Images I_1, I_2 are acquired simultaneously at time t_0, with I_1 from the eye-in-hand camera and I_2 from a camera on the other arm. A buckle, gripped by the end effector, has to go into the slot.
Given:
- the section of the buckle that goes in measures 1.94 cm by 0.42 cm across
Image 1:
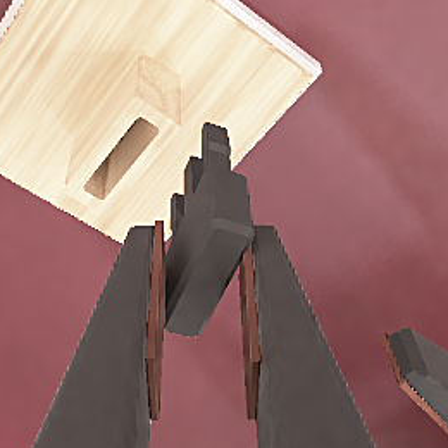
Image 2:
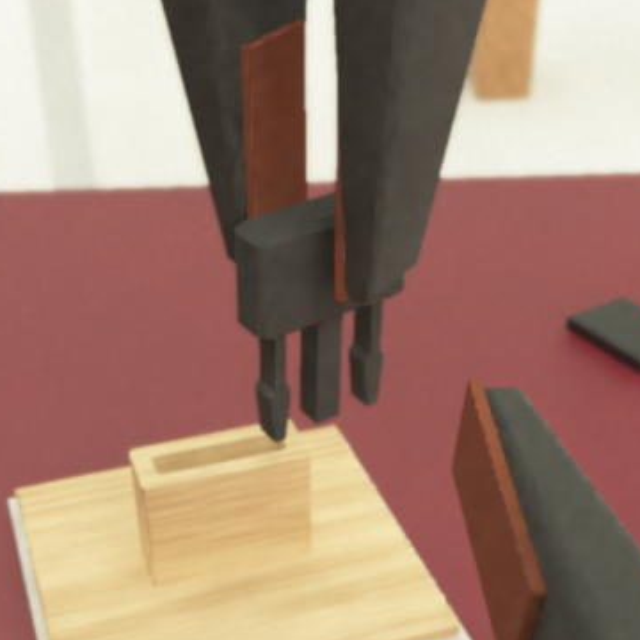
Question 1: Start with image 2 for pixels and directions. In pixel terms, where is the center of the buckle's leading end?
(319, 415)

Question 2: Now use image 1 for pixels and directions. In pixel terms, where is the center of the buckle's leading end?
(197, 165)

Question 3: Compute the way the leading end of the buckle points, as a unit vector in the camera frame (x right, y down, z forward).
[-0.03, -0.68, 0.73]

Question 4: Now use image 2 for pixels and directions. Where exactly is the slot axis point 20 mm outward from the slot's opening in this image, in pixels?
(211, 337)

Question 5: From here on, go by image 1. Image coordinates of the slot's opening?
(120, 160)

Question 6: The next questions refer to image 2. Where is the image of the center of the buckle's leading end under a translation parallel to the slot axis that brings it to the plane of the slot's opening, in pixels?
(319, 469)

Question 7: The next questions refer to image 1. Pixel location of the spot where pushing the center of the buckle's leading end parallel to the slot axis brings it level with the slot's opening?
(198, 137)

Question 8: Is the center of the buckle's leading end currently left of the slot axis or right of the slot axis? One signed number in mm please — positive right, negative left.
14.3

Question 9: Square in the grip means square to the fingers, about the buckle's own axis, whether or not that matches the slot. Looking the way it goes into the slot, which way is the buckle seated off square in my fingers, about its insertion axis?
Clockwise

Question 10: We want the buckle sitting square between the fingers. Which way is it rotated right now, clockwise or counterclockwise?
Right now it's rotated clockwise, by 21.6°.

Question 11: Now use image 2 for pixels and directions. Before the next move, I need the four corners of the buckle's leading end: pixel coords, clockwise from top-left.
(259, 428), (360, 388), (378, 402), (275, 443)

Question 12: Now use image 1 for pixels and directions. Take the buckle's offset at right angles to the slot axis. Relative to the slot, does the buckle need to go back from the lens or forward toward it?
Back from the lens, 6.3 mm.

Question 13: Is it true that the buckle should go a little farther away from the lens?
Yes

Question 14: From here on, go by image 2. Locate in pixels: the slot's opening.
(218, 453)

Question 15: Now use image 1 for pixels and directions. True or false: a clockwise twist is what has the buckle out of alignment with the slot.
False

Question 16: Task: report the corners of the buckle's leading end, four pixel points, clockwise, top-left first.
(205, 121), (227, 128), (191, 206), (170, 200)

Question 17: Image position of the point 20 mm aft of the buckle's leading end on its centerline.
(201, 235)

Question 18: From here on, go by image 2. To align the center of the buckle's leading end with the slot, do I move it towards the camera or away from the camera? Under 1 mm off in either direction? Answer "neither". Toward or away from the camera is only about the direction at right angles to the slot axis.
Away

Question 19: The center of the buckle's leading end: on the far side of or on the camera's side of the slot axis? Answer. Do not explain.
Camera's side
